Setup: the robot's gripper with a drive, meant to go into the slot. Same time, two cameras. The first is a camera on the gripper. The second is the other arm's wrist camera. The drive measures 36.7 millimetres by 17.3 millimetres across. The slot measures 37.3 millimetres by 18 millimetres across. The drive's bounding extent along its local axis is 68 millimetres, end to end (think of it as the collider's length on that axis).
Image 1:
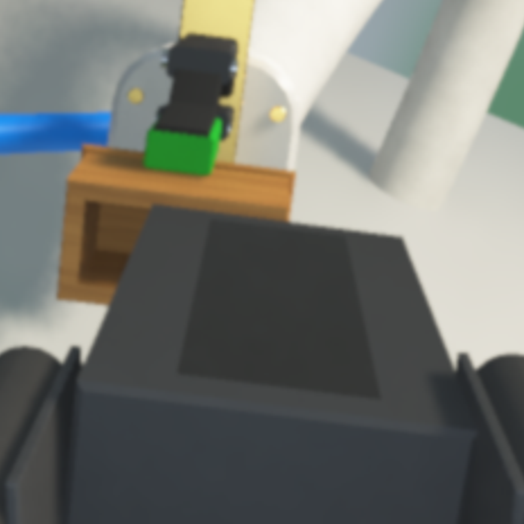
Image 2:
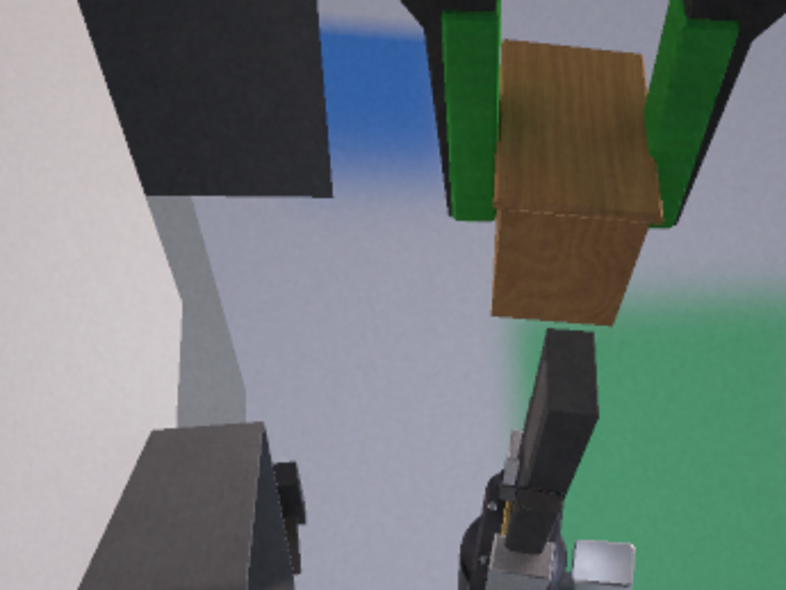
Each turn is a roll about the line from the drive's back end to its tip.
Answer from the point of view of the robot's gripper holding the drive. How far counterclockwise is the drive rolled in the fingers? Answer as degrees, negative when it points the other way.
-7
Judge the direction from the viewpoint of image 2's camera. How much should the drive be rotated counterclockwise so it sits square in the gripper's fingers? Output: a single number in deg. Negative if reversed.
-7
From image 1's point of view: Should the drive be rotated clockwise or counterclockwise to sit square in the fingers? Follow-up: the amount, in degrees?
7 degrees counterclockwise
